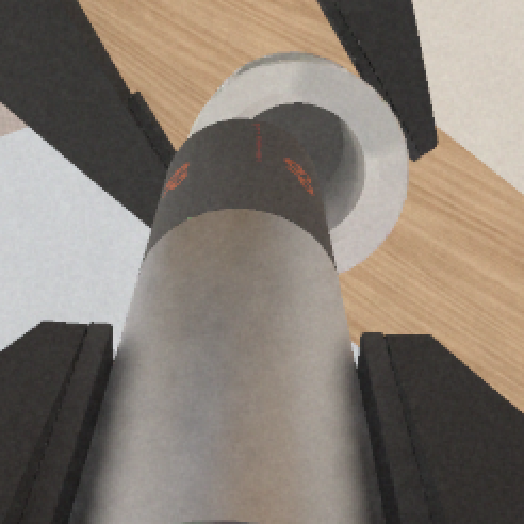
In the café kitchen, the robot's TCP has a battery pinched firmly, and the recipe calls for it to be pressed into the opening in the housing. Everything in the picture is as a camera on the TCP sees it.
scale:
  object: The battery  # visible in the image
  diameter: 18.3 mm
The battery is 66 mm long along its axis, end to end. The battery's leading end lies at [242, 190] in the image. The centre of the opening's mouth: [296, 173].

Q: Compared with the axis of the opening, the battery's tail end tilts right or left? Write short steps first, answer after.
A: Tip at [242, 190]
50 mm back along its center line: [231, 466]
If it were straight, that would be at [205, 316]
The difference has a component of 23.7 px right
At about 16.05 px/mm, that's 23.7 / 16.05 = 1.5 mm
Its tail end leans asin(1.5 / 50) = 2° that way, so its tip points left
=> Right
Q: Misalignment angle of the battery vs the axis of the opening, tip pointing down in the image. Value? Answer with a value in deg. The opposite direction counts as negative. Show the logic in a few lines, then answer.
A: Tip at [242, 190]
50 mm back along its center line: [231, 466]
If it were straight, that would be at [205, 316]
The difference has a component of 156.6 px down in the image
At about 14.28 px/mm, that's 156.6 / 14.28 = 11.0 mm
Its tail end leans asin(11.0 / 50) = 13° that way, so its tip points up in the image
=> -13
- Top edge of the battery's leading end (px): [242, 117]
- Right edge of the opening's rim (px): [366, 172]
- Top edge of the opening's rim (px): [296, 103]
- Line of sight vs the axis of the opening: 8°
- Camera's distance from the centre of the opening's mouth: 11.5 cm
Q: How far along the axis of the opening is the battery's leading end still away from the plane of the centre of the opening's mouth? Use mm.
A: Unclear from nearly end-on: probably 9 to 21 mm. A look from the side would settle it.
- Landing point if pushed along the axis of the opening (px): [247, 172]
